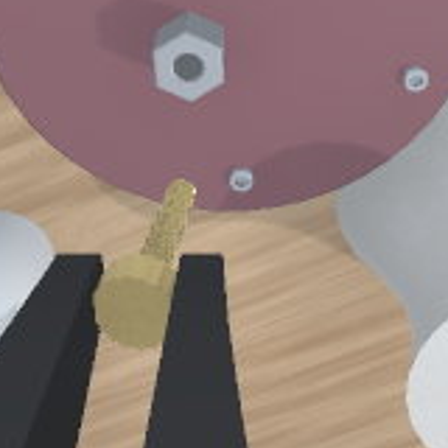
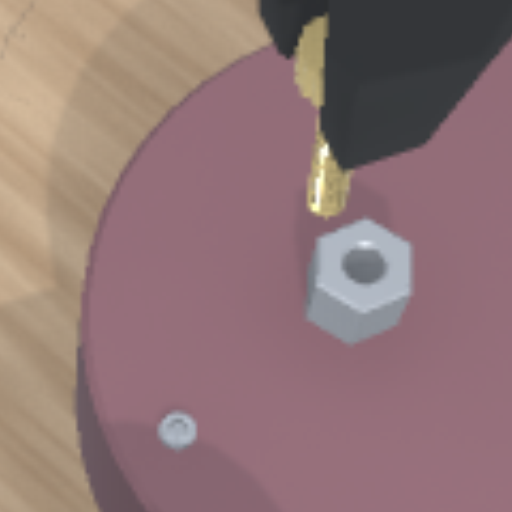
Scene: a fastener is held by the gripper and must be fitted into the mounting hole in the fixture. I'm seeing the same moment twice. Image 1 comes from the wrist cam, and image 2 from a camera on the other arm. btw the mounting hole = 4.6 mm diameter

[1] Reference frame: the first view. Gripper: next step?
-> Swing the fastener's rear end 9° right, pivoting on its leading end. Shift the fastener 1.6 mm left and 8.2 mm towards the camera. Then slide it straight in.
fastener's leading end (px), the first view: (182, 191)
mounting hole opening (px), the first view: (187, 68)
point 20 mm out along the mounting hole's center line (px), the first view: (177, 141)
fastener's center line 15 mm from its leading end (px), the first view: (151, 270)
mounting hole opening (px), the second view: (365, 263)
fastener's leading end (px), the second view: (326, 202)
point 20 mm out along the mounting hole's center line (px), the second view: (401, 166)
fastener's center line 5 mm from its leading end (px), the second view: (331, 169)
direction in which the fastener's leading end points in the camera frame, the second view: [0.05, 0.43, 0.90]
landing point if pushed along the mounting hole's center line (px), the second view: (298, 291)
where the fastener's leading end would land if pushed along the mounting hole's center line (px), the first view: (191, 116)

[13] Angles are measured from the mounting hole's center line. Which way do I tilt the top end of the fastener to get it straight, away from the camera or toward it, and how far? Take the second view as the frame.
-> Toward the camera, 8 degrees

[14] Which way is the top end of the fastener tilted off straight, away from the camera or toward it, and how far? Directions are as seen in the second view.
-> Away from the camera, 8 degrees
